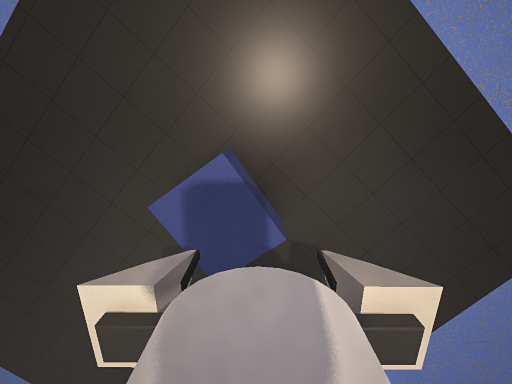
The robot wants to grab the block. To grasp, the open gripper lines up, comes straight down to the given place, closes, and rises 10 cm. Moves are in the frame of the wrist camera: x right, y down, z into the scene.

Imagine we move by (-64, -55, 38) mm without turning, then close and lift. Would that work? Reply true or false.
false

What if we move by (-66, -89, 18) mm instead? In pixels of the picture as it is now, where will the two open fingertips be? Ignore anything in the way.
(99, 100) and (201, 100)

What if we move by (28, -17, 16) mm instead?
(253, 217) and (356, 217)
